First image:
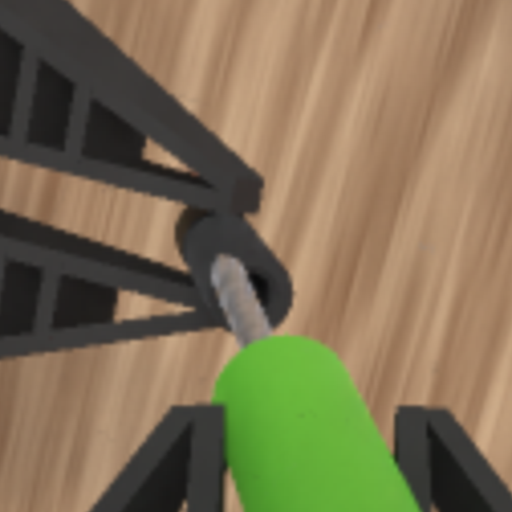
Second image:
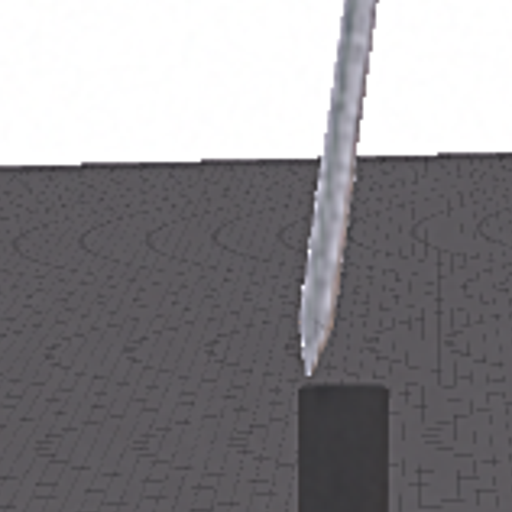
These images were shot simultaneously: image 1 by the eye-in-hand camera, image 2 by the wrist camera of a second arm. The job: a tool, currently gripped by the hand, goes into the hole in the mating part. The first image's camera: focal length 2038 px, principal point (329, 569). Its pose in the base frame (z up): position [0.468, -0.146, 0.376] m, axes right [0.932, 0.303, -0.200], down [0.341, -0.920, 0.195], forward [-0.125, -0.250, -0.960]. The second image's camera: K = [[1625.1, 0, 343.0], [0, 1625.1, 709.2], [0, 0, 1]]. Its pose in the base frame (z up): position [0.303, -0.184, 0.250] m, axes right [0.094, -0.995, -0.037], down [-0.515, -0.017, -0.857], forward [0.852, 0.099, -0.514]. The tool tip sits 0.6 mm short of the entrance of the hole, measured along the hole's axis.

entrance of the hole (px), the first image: (251, 295)
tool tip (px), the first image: (220, 257)
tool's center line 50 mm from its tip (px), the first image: (325, 502)
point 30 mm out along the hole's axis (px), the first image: (300, 370)
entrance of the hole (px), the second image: (343, 385)
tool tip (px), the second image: (308, 376)
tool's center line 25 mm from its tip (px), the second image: (352, 59)
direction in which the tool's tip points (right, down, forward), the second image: [-0.14, 0.98, 0.11]
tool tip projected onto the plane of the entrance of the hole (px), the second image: (308, 383)
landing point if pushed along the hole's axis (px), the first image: (219, 256)

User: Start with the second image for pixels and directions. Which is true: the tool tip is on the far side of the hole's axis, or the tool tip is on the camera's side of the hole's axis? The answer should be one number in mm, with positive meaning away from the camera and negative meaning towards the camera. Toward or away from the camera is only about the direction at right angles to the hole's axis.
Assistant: -3.3

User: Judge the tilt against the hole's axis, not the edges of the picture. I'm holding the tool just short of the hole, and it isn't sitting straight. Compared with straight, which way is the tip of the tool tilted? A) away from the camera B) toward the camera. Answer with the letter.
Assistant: B

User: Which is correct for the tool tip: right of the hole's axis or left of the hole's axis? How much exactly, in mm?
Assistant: left, 2.8 mm

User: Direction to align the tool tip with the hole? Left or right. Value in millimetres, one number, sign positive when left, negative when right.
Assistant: -2.8

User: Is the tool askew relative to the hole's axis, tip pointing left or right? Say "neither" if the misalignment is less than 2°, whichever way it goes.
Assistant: left

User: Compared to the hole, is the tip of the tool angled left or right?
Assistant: Left.
